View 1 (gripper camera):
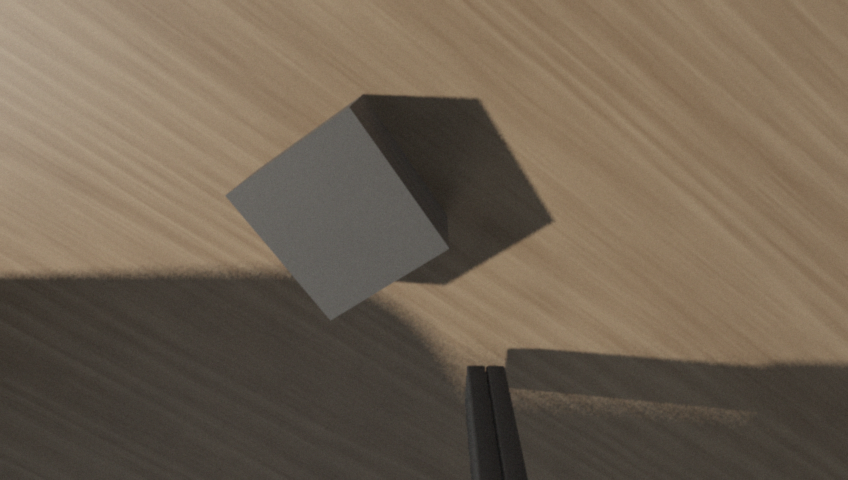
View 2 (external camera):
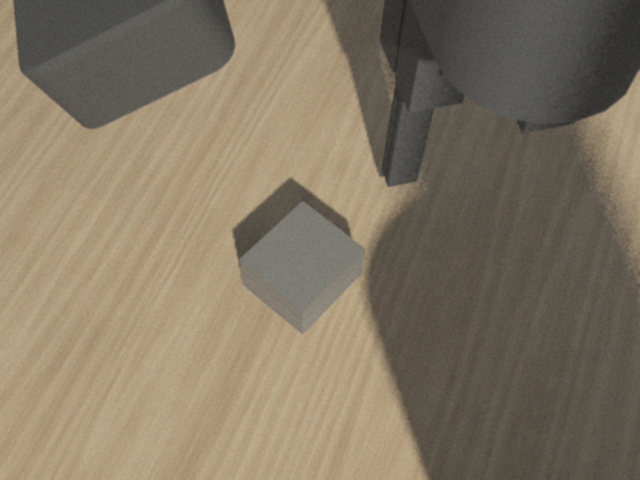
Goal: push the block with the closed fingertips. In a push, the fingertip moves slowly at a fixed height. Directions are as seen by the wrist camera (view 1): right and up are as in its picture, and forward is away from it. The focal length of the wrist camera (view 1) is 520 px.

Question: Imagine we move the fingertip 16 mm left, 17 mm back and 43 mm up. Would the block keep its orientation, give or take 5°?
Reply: No
